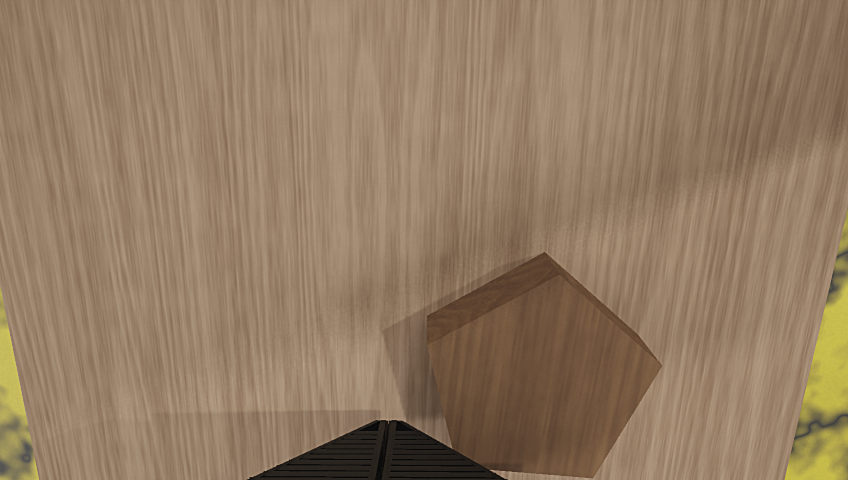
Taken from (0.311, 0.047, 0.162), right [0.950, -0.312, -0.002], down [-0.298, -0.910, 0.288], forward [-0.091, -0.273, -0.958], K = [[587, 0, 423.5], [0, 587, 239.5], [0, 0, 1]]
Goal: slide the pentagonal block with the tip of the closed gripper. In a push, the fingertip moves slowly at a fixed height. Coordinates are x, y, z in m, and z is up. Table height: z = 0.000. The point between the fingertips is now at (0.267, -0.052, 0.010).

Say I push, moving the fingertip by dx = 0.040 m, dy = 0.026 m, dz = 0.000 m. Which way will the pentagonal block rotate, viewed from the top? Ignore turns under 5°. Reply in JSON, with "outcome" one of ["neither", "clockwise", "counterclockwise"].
{"outcome": "clockwise"}

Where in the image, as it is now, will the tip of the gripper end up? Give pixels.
(493, 325)

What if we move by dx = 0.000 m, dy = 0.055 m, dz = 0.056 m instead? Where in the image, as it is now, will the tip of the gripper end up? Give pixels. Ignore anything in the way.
(273, 380)
